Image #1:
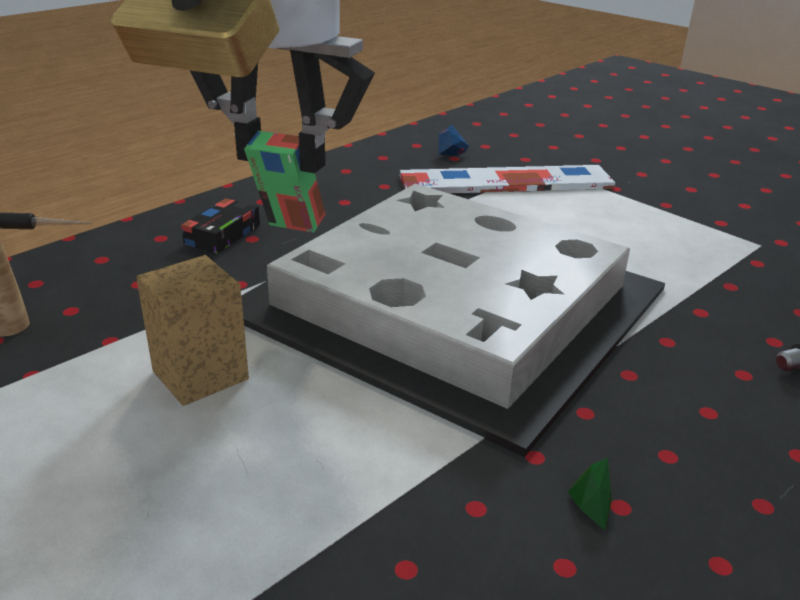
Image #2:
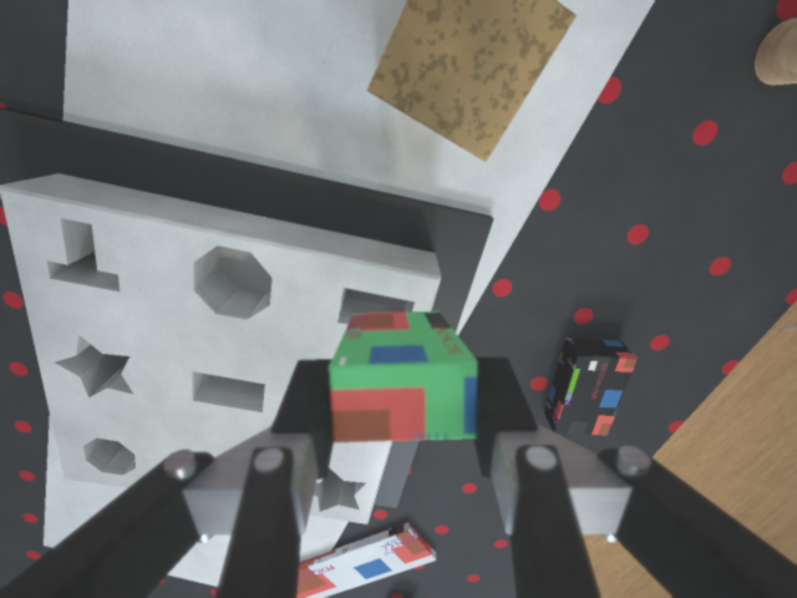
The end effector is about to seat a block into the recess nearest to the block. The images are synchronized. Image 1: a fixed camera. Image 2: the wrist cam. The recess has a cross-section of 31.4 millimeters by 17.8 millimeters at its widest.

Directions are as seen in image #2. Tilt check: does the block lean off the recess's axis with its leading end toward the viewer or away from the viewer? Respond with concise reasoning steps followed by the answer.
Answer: Leading end at x=396, y=335
50 mm back along its center line: x=402, y=387
If it were straight, that would be at x=395, y=445
The difference has a component of 50.4 px toward the viewer
At about 3.2 px/mm, that's 50.4 / 3.2 = 15.7 mm
Its rear end leans asin(15.7 / 50) = 18° that way, so its leading end points away from the viewer
Answer: Away
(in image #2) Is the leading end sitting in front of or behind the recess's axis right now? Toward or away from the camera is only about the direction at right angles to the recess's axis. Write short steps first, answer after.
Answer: Image #2: leading end at x=396, y=335, recess at x=375, y=312
Image #1: leading end at x=297, y=220, recess at x=318, y=261
Let g be the gap along the axis, d the offset away from image #2's camera, and s the offset to the right in image #2
s ≈ 8.9 mm
In image #2 it looks 7.4 mm out along the axis: 0.48 g + 0.87 d - 0.05 s = 7.4
In image #1 it looks 25.8 mm out along the axis: 0.88 g + 0.4 d + 0.26 s = 25.8
Solving: g = 30.2 mm, d = -7.6 mm
Answer: In front
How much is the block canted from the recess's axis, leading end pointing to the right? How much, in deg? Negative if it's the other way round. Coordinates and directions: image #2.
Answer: -1
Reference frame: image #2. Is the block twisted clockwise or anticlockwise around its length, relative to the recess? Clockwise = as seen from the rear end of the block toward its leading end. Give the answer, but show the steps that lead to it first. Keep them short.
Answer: Across its leading end, its midline runs from x=355, y=336 to x=437, y=334
Matched to the recess, that would run from x=356, y=326 to x=436, y=343
So it's rolled about 14° anticlockwise
Answer: Anticlockwise
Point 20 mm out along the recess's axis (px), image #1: x=317, y=233
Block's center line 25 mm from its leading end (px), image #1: x=288, y=188
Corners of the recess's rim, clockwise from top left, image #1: x=290, y=259, x=308, y=249, x=346, y=263, x=328, y=274
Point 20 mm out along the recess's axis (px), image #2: x=372, y=336
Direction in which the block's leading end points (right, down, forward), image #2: [-0.02, -0.13, 0.99]
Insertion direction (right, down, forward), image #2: [0.01, -0.43, 0.90]
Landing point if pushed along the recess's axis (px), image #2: x=396, y=297
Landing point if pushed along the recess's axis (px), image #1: x=299, y=263
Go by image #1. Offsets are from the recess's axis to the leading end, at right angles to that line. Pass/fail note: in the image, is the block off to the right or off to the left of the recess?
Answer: Off to the left
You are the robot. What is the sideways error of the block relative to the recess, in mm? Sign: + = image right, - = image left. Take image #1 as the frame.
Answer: -11.8 mm
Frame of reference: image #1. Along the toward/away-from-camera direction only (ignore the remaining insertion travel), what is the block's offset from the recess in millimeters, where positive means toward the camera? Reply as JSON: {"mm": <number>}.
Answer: {"mm": 1.9}
